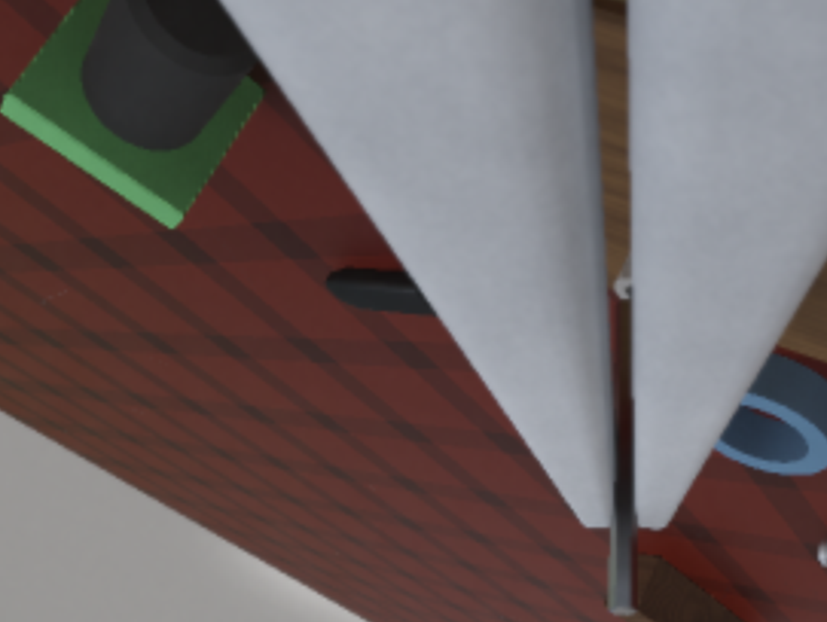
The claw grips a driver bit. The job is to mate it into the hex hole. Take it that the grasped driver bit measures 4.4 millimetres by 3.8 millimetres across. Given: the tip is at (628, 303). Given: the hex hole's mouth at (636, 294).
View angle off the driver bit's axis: 58 degrees
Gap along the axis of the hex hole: 2.4 mm
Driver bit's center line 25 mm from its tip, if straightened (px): (570, 426)
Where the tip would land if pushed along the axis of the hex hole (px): (633, 292)
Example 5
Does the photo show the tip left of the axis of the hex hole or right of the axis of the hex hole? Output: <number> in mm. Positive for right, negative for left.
-0.6
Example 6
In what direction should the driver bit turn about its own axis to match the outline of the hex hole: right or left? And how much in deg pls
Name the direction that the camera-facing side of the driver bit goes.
Hard to tell from this view: probably between 11 degrees left and 43 degrees right. A closer look or another angle would help.
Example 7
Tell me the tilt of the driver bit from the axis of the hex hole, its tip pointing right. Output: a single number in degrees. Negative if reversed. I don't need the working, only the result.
-21
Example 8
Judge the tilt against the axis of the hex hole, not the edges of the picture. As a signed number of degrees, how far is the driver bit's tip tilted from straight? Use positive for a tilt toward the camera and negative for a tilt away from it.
-6°
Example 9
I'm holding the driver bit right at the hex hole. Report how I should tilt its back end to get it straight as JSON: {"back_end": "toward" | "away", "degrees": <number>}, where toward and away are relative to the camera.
{"back_end": "away", "degrees": 6}
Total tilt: 21 degrees
